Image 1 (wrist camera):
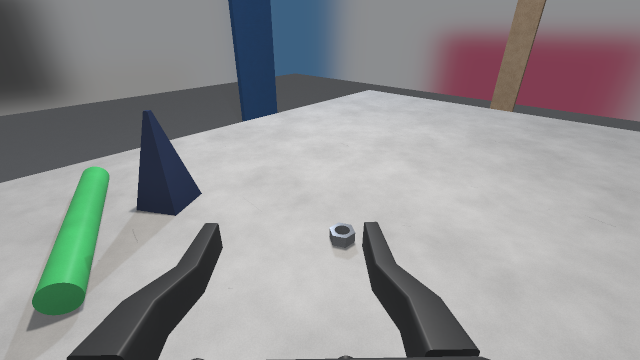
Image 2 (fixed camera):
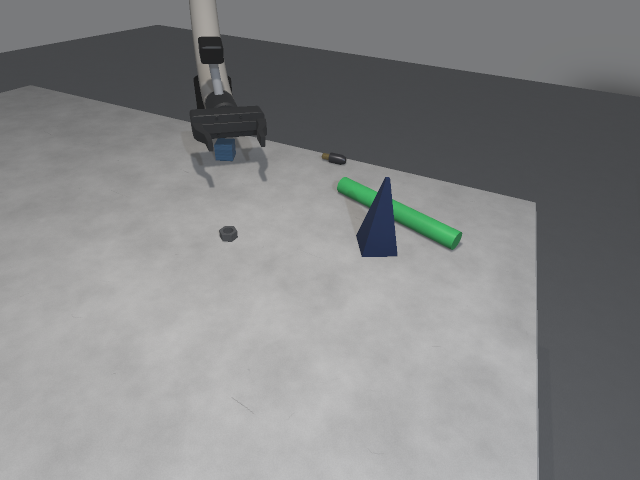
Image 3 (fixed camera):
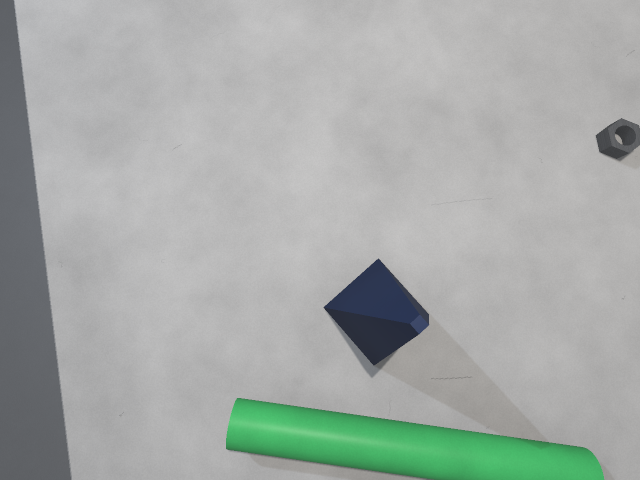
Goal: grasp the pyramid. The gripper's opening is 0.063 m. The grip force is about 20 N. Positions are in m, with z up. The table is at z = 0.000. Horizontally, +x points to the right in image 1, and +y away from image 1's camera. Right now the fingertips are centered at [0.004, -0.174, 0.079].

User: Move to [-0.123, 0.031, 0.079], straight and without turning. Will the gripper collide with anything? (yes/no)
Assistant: yes
